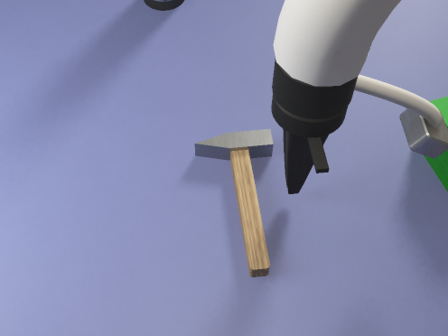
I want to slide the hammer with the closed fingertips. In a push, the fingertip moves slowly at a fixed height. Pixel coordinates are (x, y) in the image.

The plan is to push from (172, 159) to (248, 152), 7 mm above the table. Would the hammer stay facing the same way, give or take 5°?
Yes.
